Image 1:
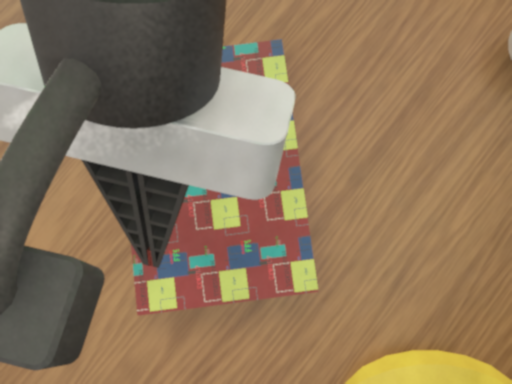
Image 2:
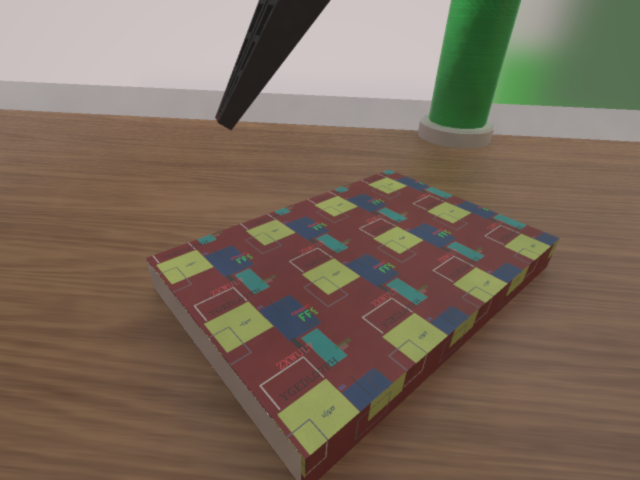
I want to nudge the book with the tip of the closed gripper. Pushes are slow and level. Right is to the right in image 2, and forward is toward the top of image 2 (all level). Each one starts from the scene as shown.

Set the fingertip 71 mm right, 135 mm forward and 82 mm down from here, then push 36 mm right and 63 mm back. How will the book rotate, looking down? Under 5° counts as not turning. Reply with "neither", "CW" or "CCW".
CW

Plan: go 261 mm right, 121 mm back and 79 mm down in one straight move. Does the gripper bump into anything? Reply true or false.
false

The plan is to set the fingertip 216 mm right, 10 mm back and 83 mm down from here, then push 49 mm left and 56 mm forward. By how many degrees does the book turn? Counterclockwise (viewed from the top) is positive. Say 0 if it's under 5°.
13

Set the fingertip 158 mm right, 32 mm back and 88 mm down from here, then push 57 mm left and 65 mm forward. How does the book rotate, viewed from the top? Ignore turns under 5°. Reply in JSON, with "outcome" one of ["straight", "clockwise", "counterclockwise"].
{"outcome": "counterclockwise"}

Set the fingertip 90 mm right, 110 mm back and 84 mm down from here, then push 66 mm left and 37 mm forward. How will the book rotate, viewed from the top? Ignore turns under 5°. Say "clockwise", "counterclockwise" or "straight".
clockwise

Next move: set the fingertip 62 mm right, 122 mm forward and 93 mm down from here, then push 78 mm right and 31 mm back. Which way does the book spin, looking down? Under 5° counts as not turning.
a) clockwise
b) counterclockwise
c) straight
a

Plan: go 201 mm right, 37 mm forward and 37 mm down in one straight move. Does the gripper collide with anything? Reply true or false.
false

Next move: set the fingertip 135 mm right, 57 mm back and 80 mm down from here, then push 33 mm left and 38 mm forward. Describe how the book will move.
It slides along with almost no turn.

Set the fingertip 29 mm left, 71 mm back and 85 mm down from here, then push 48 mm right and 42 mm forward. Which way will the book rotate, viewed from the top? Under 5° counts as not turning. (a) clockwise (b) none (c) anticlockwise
b
